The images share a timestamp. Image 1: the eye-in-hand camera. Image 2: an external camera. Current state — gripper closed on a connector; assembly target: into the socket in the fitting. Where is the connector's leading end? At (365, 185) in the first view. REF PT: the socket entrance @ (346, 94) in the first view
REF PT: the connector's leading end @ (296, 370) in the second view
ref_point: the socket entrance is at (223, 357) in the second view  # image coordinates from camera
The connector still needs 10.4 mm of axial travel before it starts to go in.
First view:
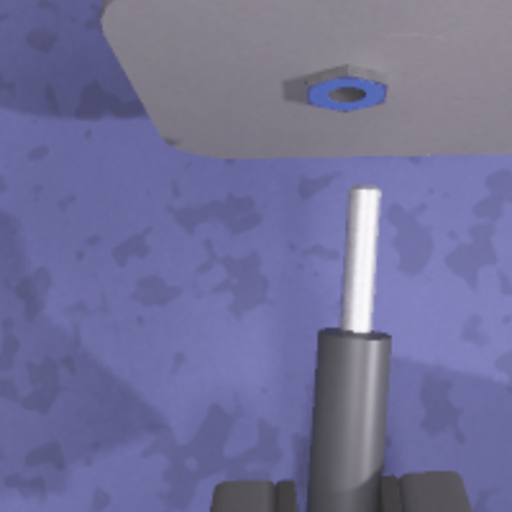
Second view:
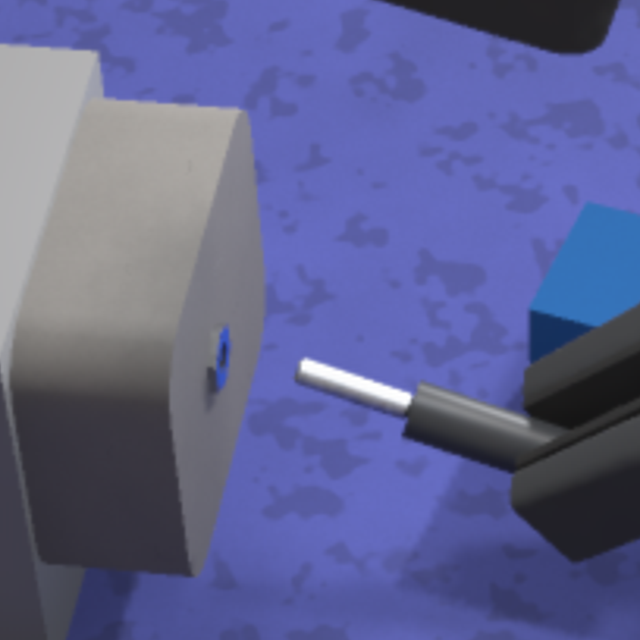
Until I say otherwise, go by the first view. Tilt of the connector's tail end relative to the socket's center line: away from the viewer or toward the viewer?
Away

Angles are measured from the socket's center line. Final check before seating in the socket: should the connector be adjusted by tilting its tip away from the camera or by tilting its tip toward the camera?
It should be adjusted by tilting its tip 14.9° away from the camera.

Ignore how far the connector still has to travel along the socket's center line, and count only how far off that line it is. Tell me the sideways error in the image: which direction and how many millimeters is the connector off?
Right, 1.9 mm

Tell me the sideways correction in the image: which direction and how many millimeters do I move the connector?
Left, 1.9 mm

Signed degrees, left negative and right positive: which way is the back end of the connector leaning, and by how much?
-5.3°

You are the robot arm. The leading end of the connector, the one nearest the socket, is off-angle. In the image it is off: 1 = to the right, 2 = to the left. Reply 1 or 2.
1

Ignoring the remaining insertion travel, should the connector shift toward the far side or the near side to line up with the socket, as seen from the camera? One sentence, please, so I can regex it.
It should shift toward the near side.

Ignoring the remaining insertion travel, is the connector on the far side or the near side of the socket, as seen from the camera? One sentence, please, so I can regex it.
It is on the far side.
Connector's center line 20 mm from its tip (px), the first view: (353, 350)
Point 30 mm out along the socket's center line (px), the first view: (352, 345)
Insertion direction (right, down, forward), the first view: [0.00, -0.96, 0.28]
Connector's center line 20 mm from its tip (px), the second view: (423, 412)
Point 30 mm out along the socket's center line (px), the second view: (422, 374)
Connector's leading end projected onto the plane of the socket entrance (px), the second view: (227, 364)
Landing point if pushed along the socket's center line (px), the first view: (362, 106)

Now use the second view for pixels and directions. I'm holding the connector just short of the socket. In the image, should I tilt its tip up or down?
Down

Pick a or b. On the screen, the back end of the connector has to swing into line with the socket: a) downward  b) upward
b
